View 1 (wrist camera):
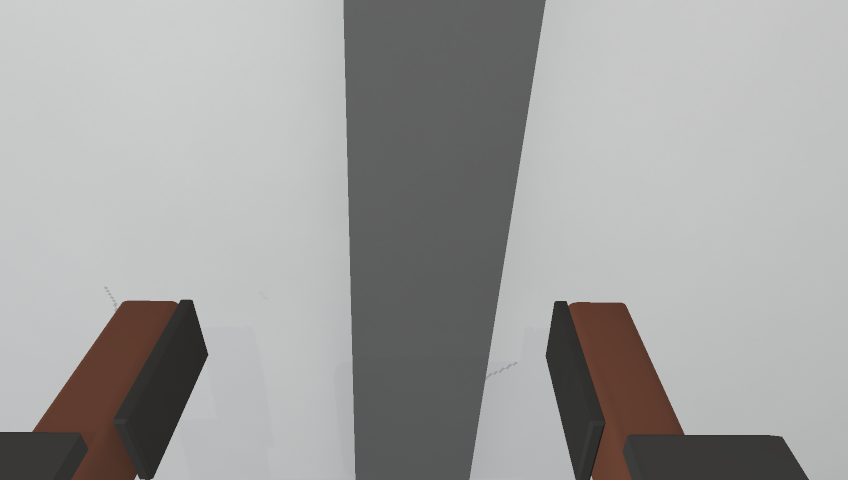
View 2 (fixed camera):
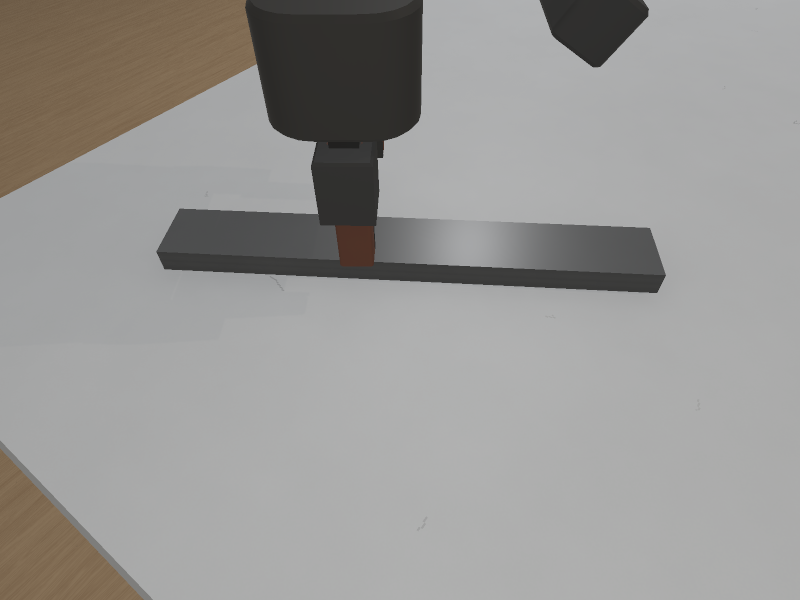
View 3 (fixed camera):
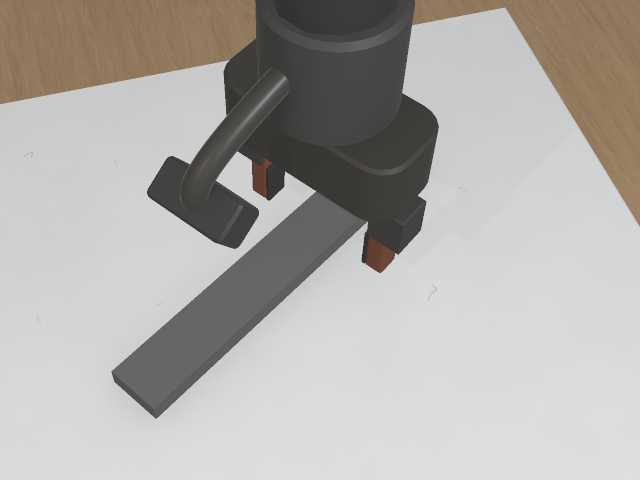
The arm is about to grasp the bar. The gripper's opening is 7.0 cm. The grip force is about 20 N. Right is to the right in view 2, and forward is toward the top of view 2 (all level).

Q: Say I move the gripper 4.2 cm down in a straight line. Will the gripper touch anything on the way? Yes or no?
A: Yes
